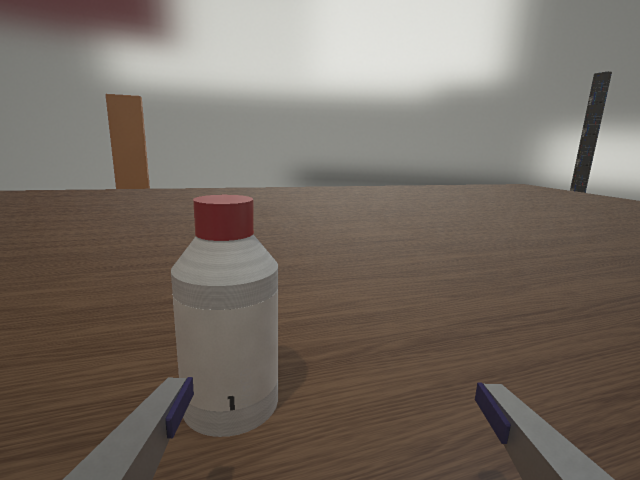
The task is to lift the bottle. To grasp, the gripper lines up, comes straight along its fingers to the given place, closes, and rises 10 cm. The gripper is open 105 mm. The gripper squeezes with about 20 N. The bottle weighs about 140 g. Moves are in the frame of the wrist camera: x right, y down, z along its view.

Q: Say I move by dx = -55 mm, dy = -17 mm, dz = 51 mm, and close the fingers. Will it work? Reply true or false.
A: true

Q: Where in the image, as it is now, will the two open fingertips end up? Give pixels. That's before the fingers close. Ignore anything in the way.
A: (120, 312) and (326, 317)
